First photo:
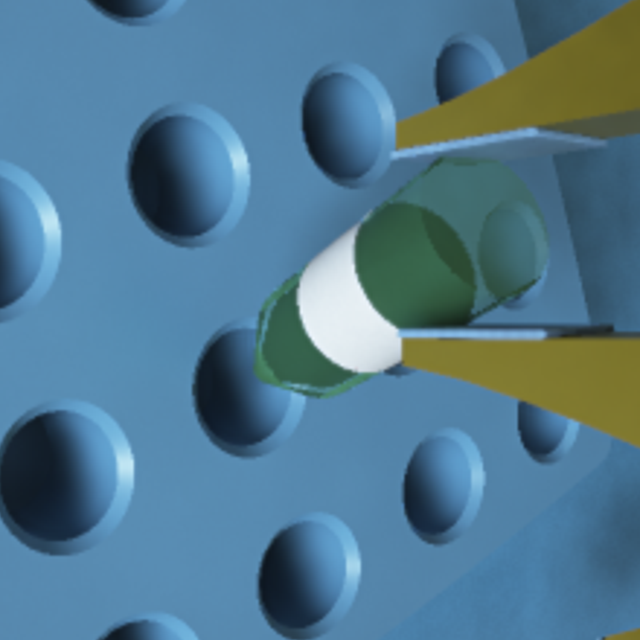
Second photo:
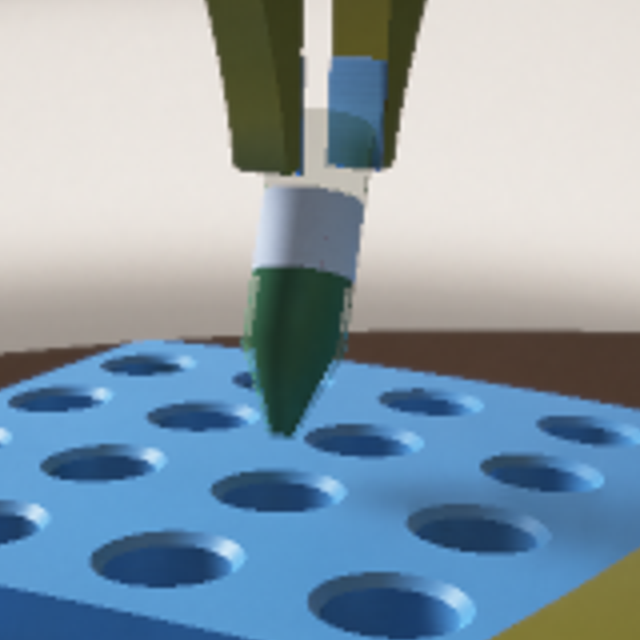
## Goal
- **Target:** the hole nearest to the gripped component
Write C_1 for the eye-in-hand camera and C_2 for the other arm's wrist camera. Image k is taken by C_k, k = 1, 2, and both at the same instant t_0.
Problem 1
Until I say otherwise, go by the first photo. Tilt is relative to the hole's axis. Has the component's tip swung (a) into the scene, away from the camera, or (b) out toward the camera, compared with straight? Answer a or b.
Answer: a
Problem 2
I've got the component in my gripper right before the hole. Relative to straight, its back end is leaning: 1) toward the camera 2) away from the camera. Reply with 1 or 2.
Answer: 1
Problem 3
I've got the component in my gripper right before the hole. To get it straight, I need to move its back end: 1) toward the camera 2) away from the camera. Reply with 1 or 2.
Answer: 2
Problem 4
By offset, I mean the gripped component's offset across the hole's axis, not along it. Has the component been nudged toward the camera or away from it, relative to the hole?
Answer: Toward it
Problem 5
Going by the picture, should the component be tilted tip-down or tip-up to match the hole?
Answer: tip-up
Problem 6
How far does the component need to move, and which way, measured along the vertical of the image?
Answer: 3.4 mm toward the bottom
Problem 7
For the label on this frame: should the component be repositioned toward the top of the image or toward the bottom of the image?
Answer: Bottom
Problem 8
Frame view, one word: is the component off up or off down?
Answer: up
